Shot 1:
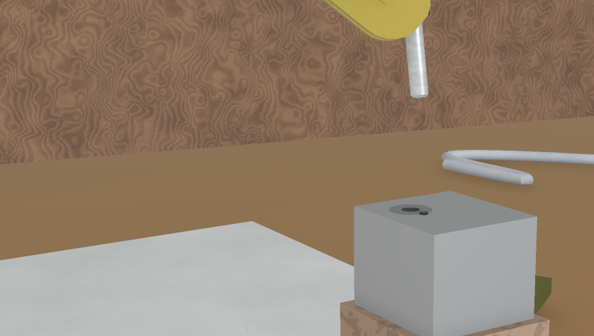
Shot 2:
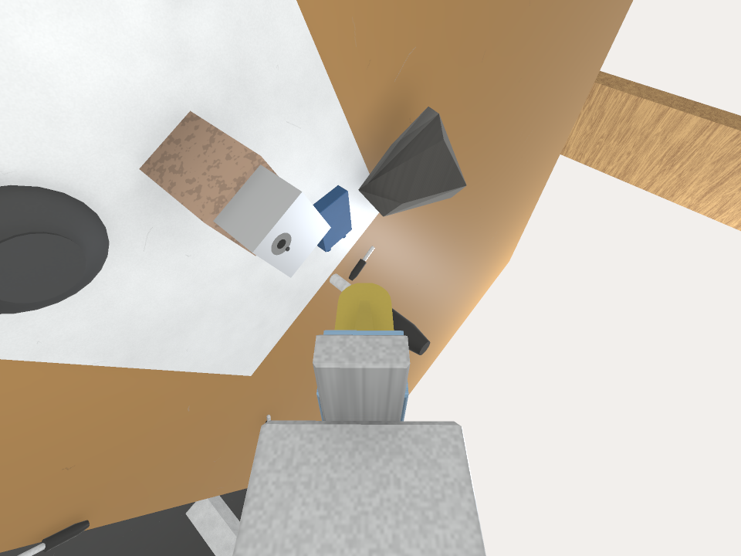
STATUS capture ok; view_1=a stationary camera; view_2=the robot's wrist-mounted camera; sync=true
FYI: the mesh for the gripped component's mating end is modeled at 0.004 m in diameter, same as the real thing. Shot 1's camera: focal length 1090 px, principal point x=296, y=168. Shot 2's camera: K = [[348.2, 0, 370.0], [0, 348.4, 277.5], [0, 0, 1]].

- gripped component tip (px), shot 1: x=419, y=97
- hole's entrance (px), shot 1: x=410, y=209
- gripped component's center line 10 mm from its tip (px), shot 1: x=415, y=52
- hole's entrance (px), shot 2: x=281, y=244
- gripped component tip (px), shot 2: x=332, y=277
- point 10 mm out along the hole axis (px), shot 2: x=299, y=257
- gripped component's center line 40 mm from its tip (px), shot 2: x=418, y=343
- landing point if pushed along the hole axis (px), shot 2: x=285, y=241
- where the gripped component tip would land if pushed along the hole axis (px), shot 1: x=418, y=209

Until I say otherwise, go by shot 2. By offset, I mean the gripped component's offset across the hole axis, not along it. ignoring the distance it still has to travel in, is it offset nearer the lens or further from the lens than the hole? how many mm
further from the lens, 1.1 mm

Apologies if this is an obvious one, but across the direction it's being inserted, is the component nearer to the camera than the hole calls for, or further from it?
further

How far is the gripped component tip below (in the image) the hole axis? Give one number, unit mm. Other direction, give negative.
-1.5

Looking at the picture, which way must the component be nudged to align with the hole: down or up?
Down

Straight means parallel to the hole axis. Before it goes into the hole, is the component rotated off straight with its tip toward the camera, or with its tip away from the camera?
It's rotated with its tip away from the camera.

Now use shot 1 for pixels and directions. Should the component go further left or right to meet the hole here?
left

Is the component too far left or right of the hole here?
right
